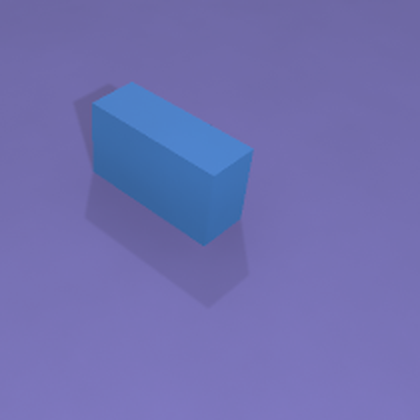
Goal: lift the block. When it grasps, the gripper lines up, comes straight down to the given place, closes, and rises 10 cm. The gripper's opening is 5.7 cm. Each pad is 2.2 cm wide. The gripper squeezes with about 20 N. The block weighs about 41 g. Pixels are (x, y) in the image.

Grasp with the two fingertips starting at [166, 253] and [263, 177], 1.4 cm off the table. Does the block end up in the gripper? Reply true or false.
true
